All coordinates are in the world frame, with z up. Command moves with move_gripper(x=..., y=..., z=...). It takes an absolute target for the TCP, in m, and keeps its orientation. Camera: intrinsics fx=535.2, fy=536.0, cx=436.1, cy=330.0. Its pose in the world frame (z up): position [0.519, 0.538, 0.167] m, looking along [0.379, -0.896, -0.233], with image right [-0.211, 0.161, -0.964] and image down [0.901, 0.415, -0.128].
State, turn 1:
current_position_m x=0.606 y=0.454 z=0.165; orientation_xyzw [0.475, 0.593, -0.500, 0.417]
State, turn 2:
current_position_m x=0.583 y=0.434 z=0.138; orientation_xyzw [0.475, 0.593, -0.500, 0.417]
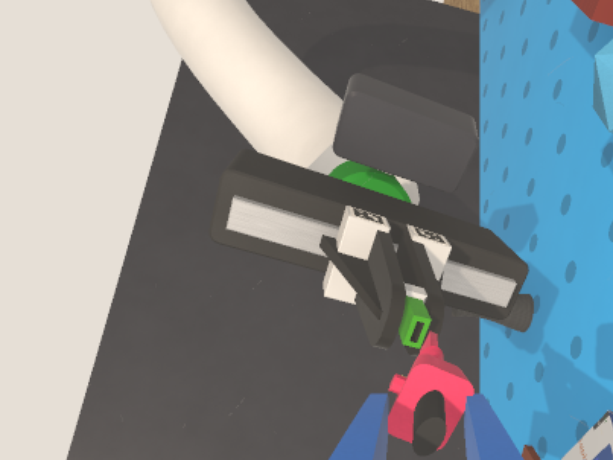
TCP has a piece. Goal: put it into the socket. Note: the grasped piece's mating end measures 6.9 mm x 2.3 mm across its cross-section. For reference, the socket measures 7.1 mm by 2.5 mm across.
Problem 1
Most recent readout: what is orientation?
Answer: [0.475, 0.593, -0.500, 0.417]
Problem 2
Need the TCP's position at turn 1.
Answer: x=0.606 y=0.454 z=0.165
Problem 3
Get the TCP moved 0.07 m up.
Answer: move_gripper(x=0.583, y=0.434, z=0.208)
